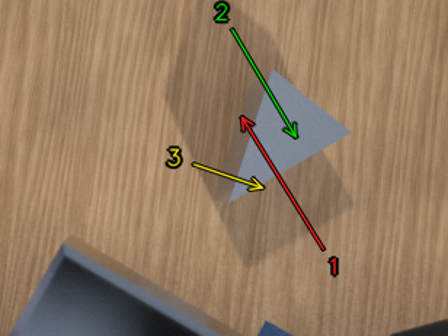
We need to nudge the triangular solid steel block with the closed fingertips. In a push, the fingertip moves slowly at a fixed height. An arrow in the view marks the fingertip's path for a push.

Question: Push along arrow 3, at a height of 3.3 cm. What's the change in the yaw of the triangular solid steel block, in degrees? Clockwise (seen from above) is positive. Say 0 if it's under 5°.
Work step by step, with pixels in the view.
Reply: The push goes from (193, 164) to (262, 187).
In the view, it goes mostly right.
The center of mass is at (271, 138). Projected to the push's height, it's at (280, 135).
The push's line passes below the center of mass.
Pushing right, below the center of mass, turns it counterclockwise.
Answer: -30
